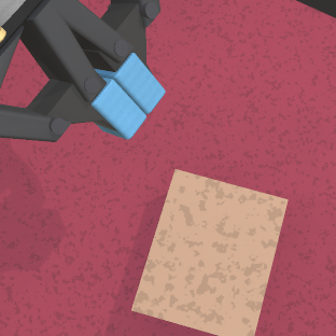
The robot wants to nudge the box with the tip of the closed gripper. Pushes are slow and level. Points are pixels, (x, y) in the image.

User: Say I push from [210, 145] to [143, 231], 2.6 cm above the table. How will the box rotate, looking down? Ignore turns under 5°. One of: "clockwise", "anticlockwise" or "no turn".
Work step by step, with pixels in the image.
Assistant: In the image, it goes mostly down.
The center of mass is at [211, 257].
The push's line passes left of the center of mass.
Pushing down, left of the center of mass, turns it counterclockwise.
Answer: anticlockwise
